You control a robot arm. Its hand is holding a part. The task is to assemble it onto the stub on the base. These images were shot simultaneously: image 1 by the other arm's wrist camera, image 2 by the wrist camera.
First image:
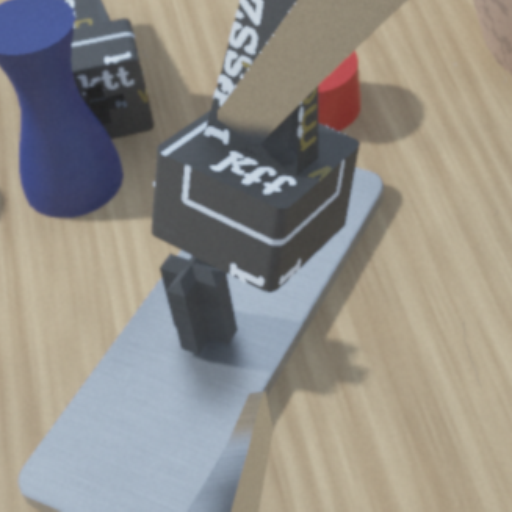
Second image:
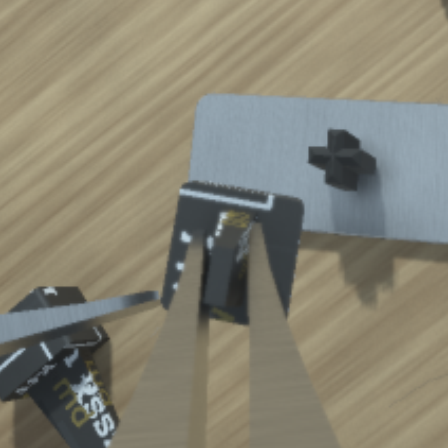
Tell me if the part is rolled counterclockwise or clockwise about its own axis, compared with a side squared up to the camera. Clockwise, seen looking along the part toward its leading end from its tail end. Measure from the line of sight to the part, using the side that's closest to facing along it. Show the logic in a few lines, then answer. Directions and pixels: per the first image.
Across its leading end, its midline runs from [191, 199] to [312, 258]
Square to the camera, that would run from [177, 220] to [323, 236]
So it's rolled about 29° clockwise
Answer: Clockwise
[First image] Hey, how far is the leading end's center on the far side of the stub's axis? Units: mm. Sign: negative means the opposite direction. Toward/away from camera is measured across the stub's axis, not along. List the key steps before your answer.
The first image: leading end at [250, 228], stub at [191, 263]
The second image: leading end at [238, 247], stub at [332, 155]
Let g be the gap along the axis, d the offset away from the first image's camera, and s the offset to the right in the first image
s ≈ 12.3 mm
In the first image it looks 3.5 mm out along the axis: 0.66 g + 0.75 d - 0.03 s = 3.5
In the second image it looks 27.6 mm across the axis (down is positive): -0.89 d + 0.46 s = 27.6
Solving: g = 33.9 mm, d = -24.7 mm
Answer: -24.7
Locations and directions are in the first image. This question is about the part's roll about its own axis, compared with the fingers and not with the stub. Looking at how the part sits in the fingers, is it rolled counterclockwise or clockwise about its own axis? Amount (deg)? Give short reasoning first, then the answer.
Across its leading end, its midline runs from [191, 199] to [312, 258]
Square in the fingers, that would run from [181, 210] to [320, 246]
So it's rolled about 16° clockwise
Answer: Clockwise, 16 degrees
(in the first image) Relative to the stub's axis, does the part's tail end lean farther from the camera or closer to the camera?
Farther
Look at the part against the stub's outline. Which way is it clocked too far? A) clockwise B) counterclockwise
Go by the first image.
A
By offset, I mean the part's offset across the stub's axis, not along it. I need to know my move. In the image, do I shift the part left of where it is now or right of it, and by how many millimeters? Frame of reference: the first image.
Left of it, 12.3 mm
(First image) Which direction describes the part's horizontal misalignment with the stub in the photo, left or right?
Right
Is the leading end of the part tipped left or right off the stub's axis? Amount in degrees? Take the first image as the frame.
Left, 14 degrees
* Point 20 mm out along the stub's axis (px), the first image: [176, 198]
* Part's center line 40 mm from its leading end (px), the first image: [276, 30]
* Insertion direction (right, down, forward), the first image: [0.02, 0.74, 0.67]
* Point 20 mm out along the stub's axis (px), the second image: [314, 144]
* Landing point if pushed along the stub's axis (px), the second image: [279, 253]
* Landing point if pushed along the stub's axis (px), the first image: [270, 344]
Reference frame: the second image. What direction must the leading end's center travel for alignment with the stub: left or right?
Right
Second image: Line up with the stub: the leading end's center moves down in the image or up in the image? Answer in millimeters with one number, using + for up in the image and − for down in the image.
23.6
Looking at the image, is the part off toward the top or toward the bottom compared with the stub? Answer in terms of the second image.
It's off toward the bottom of the image.
